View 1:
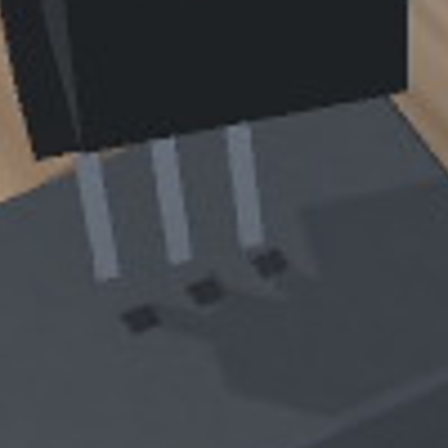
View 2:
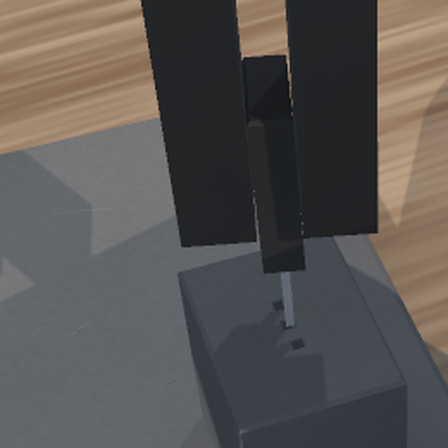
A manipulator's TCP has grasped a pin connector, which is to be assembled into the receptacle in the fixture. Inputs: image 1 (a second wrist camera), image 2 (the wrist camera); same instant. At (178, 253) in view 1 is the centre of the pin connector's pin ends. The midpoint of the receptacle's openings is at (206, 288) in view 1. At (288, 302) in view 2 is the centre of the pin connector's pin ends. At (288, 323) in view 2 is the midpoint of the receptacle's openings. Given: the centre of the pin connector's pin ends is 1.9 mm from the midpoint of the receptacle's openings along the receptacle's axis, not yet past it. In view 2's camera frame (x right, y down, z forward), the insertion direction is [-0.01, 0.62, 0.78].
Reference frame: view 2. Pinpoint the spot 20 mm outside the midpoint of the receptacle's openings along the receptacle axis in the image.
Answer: (273, 154)
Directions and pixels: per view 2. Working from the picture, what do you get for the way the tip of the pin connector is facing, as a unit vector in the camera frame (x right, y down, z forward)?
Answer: [0.00, 0.64, 0.77]
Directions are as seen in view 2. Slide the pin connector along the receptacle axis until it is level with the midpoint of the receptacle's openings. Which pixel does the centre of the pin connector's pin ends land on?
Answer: (289, 316)
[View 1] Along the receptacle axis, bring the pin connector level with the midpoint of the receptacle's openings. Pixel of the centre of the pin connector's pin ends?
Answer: (182, 289)
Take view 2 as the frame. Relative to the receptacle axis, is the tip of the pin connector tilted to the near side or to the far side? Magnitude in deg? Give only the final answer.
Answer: near side, 2°
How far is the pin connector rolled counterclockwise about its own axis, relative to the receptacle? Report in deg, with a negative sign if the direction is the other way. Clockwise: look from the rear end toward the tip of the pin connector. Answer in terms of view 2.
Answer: -15
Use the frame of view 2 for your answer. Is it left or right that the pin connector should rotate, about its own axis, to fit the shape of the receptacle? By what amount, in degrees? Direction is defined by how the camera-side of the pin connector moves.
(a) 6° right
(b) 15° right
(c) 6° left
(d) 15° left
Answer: b
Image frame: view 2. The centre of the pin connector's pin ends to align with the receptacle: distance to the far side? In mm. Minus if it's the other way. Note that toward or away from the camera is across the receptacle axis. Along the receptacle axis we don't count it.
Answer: -0.8
